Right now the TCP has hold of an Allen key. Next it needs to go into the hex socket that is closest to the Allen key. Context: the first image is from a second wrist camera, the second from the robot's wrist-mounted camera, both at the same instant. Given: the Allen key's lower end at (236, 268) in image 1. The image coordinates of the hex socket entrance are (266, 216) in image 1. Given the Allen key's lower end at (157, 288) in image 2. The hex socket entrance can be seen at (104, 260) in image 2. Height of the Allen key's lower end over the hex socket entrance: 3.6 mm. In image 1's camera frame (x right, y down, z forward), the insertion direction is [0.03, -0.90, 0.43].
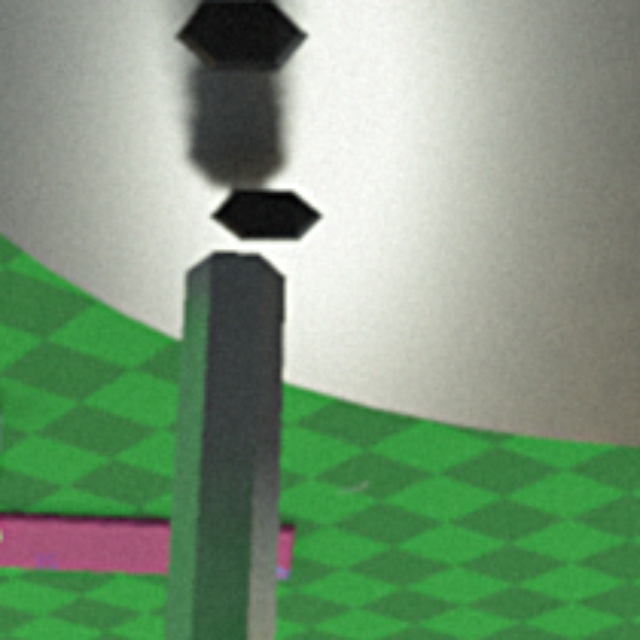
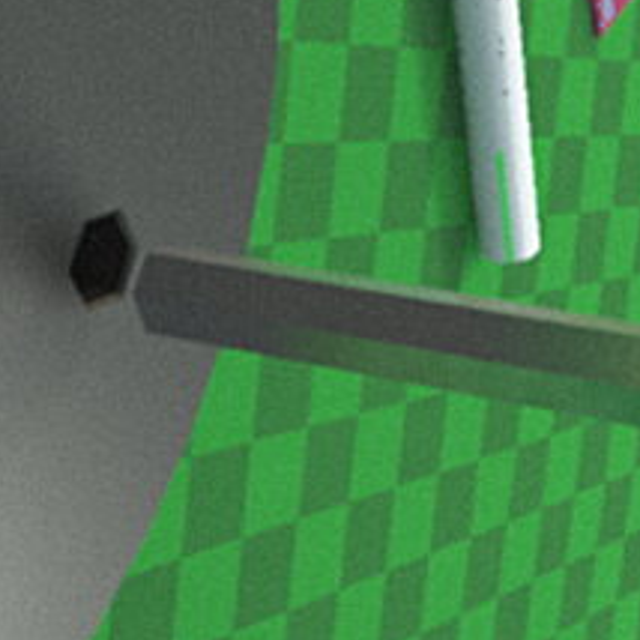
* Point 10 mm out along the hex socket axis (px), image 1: (260, 363)
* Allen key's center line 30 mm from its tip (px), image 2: (581, 364)
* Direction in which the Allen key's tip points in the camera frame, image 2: [-0.90, -0.14, 0.42]
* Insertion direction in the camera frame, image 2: [-0.88, -0.17, 0.45]
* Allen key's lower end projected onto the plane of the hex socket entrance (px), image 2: (113, 278)
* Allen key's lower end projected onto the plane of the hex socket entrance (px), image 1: (239, 216)

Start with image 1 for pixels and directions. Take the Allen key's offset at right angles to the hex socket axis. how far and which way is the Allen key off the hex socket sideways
1.7 mm left

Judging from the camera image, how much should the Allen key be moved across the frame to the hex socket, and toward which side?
1.7 mm toward the right

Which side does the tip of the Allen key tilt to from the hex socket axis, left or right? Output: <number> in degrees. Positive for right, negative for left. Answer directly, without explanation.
0

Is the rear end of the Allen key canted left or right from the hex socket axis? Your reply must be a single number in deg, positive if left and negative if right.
0

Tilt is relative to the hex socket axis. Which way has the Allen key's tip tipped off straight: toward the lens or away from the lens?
Toward the lens, by 2°.

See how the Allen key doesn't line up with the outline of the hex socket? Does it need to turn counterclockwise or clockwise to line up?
counterclockwise

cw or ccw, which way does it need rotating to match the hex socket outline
ccw

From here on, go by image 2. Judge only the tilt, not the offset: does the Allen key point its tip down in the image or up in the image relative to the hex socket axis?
Down

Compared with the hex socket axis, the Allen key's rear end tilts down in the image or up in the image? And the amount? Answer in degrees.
Up, 2°
